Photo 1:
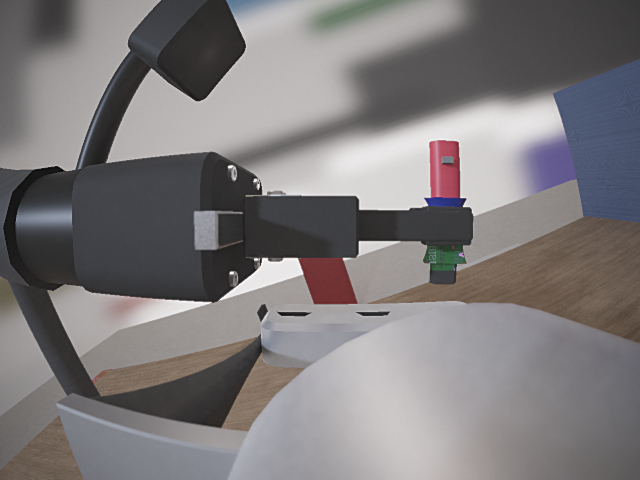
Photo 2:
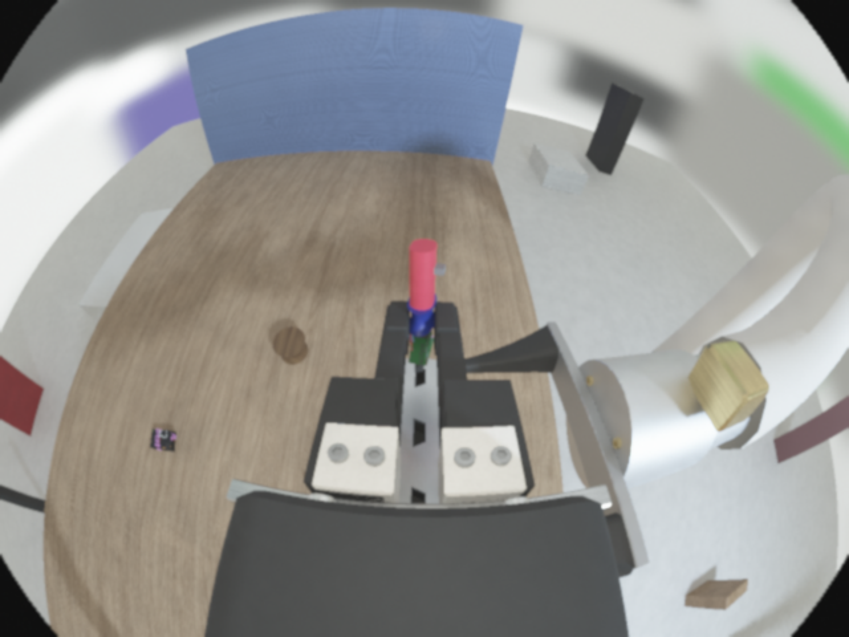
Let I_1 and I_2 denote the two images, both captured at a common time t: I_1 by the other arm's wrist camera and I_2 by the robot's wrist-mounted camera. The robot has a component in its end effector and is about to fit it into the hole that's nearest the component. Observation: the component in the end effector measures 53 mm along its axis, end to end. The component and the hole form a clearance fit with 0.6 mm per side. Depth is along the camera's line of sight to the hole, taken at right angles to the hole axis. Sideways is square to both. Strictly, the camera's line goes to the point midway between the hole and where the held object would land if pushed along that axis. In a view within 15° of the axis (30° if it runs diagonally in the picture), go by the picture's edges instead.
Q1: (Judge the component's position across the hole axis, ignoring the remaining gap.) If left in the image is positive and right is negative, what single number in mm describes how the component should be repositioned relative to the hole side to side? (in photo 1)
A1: -3.1 mm
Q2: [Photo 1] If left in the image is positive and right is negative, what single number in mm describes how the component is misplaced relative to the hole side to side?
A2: +3.1 mm
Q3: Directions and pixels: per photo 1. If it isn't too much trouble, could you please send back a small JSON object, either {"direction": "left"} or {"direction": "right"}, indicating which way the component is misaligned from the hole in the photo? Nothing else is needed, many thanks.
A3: {"direction": "left"}
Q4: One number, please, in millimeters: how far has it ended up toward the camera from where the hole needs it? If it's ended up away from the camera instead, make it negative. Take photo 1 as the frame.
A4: +1.5 mm
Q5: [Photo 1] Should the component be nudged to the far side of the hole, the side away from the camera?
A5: Yes
